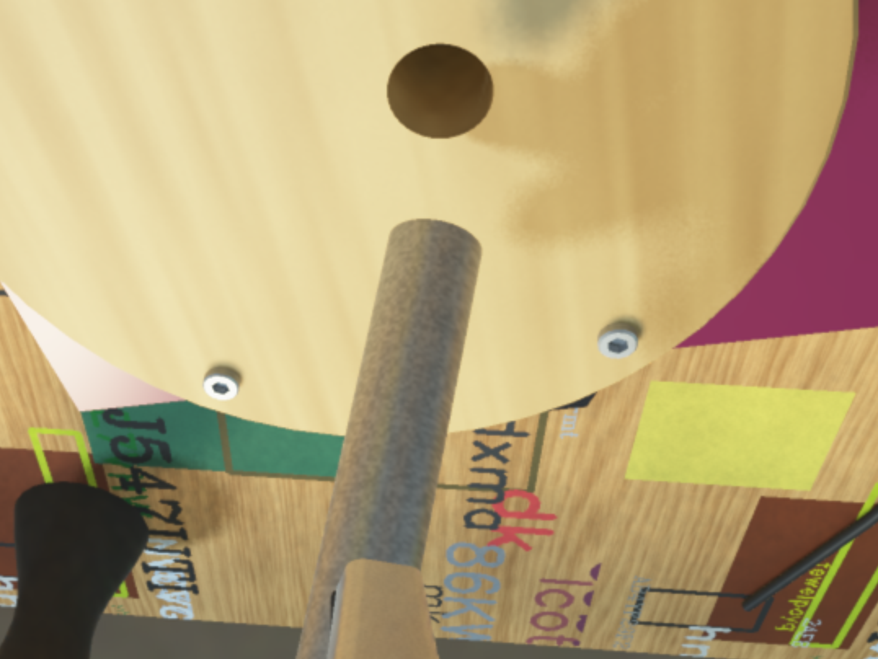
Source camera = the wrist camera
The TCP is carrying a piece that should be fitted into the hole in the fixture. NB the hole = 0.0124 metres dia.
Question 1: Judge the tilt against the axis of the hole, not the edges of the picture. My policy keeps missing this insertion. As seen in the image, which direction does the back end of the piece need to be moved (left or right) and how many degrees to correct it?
Right, 6 degrees

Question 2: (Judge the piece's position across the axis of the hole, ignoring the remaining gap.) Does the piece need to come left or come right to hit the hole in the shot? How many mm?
Left, 1 mm

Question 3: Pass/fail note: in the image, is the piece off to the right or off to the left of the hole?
Off to the right

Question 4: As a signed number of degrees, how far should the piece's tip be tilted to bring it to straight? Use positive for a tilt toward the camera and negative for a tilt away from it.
-19°

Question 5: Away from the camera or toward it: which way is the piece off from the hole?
away

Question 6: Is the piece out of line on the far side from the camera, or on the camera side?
On the far side from the camera, 7 mm.
